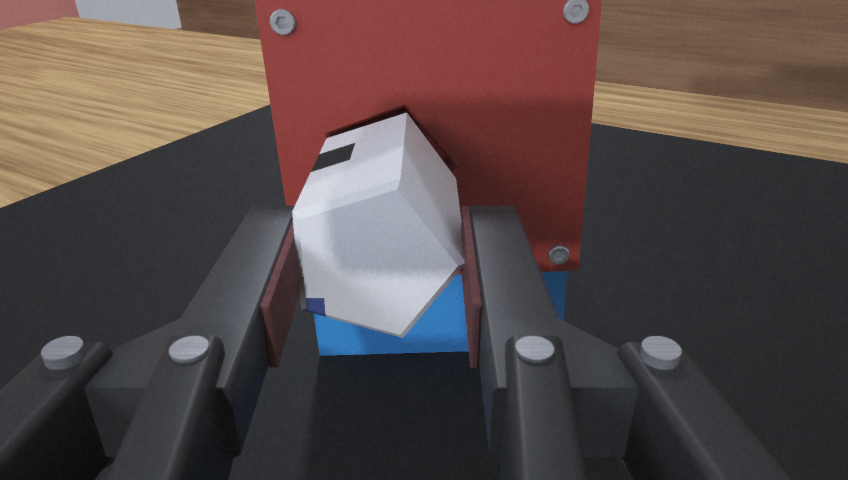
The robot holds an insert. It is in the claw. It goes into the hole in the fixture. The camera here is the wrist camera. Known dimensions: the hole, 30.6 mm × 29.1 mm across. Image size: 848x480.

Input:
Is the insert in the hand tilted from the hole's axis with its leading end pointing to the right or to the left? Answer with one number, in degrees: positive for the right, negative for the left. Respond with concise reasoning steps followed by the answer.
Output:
Leading end at (386, 176)
30 mm back along its center line: (377, 230)
If it were straight, that would be at (378, 240)
The difference has a component of 1.7 px to the left
At about 5.35 px/mm, that's 1.7 / 5.35 = 0.3 mm
Its back end leans asin(0.3 / 30) = 1° that way, so its leading end points to the right
Answer: 1

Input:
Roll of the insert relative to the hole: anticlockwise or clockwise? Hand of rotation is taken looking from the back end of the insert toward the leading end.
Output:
clockwise

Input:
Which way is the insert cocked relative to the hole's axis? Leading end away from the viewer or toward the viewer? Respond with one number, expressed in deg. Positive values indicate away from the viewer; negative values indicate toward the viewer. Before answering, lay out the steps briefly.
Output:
If it were straight, the insert would be seen about 24° from end-on
It's seen about 20° from end-on
Its back end leans 24 - 20 = 4° toward the viewer, so its leading end points away from the viewer
Answer: 4

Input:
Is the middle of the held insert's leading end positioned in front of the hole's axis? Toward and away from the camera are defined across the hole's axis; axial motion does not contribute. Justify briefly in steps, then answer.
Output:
Leading end at (386, 176), hole at (387, 170)
Gap along the axis ≈ 6.3 mm
Pushed straight in, it lands at (387, 165)
Its miss has a component of 5.0 px toward the viewer
Scale that way ≈ 3.91 px/mm
Offset = 5.0 / 3.91 = 1.3 mm
Answer: yes

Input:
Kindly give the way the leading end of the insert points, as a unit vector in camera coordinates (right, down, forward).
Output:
[0.00, -0.42, 0.91]

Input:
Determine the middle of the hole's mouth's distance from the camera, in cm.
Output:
15.9 cm

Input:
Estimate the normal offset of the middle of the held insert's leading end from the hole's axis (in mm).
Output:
1.3 mm
